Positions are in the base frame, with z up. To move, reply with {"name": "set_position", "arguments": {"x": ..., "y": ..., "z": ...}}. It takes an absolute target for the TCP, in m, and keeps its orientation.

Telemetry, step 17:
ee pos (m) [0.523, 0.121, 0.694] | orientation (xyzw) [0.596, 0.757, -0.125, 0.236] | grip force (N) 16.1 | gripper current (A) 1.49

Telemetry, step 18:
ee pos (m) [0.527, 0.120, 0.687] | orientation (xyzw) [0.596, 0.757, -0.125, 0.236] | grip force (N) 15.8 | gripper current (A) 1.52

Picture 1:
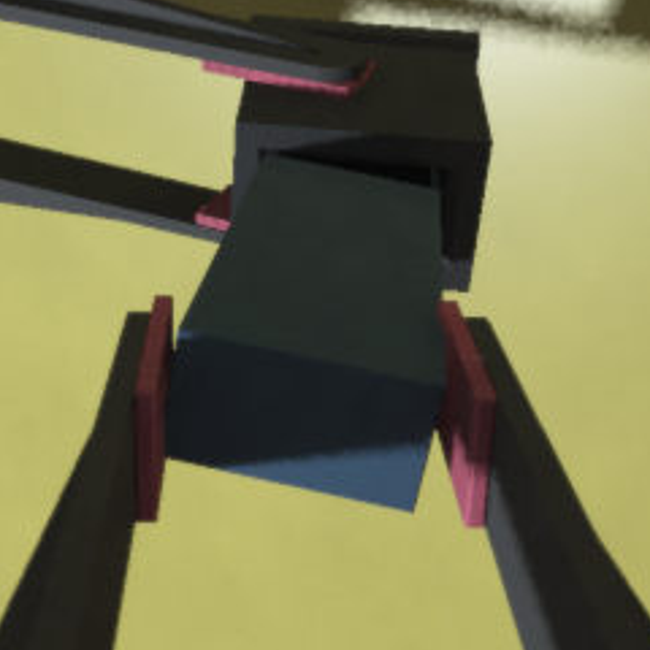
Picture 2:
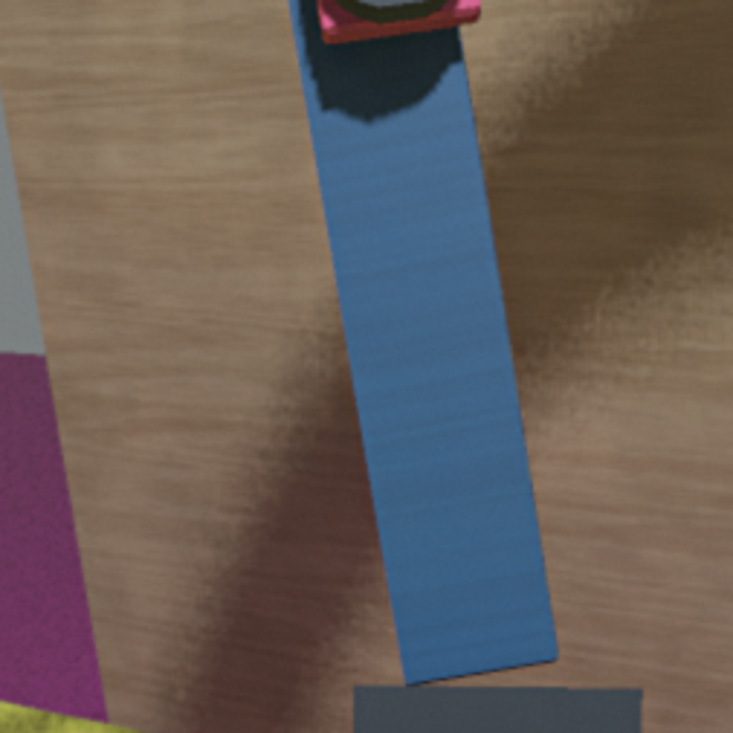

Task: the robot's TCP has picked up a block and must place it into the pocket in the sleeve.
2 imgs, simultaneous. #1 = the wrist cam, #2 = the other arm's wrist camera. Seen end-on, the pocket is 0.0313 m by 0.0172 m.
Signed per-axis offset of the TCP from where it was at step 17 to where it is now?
[0.004, -0.001, -0.007]
